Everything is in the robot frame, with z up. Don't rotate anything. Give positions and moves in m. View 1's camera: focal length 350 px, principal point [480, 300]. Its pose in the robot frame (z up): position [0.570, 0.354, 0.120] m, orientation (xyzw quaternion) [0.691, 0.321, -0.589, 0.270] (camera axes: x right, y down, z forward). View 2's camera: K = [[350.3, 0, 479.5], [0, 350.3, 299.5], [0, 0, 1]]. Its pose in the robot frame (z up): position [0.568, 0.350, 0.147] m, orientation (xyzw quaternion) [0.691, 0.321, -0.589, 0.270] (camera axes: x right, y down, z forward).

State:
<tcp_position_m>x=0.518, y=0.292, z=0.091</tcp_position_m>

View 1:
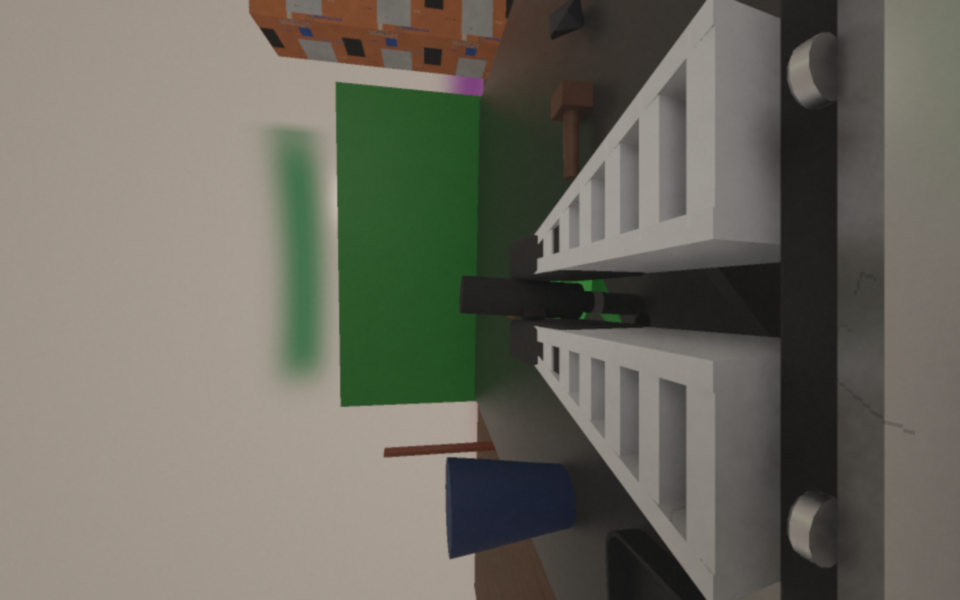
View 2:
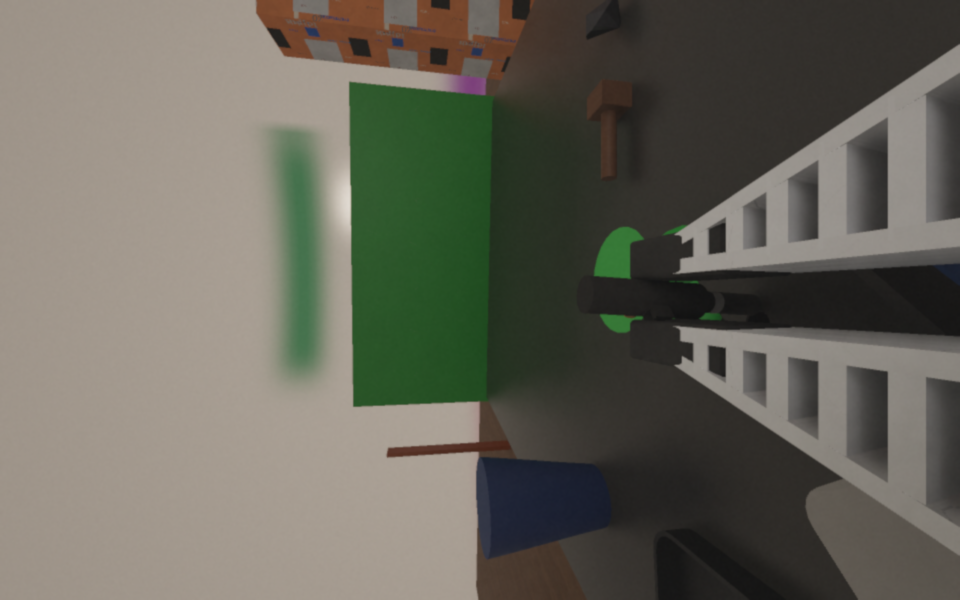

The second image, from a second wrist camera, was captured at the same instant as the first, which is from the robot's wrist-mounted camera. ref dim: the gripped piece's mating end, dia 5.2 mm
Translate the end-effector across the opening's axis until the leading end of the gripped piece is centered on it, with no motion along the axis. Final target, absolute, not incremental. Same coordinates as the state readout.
x=0.522, y=0.290, z=0.091

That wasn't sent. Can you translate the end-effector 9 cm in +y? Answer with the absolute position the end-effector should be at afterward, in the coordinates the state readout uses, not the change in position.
x=0.518, y=0.382, z=0.091
